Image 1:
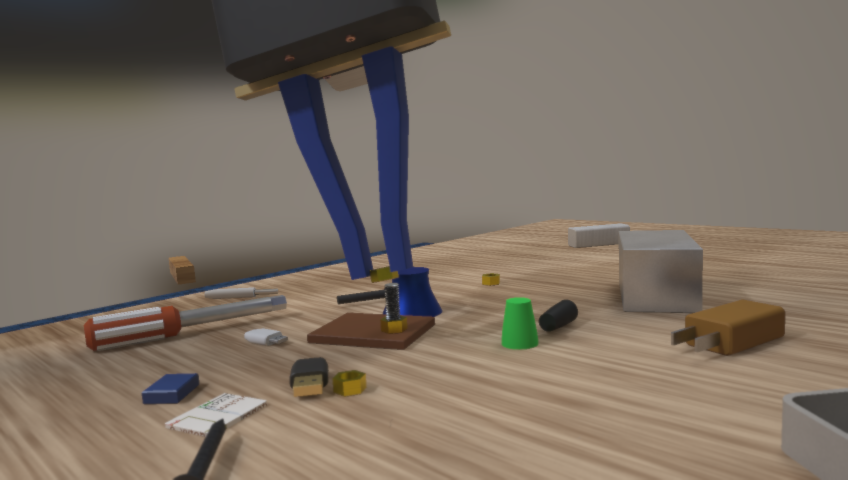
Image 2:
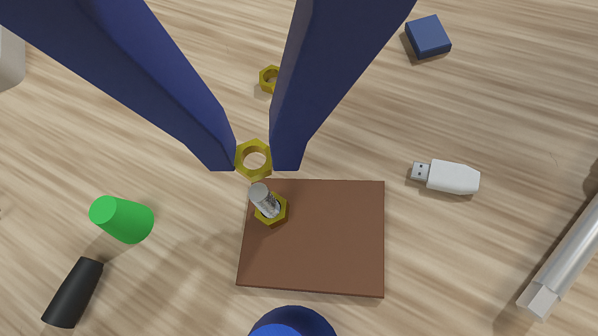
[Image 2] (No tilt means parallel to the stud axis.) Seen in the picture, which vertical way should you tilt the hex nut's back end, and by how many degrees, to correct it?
Up, 6°
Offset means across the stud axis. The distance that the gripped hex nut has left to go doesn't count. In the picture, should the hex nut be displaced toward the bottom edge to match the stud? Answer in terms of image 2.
Yes
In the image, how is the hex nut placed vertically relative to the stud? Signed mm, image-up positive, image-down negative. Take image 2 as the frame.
+9 mm
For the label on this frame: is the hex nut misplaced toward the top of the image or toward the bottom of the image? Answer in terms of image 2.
Top
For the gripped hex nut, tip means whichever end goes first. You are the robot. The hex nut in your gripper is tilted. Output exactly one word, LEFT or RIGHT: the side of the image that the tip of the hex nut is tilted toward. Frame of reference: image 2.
LEFT
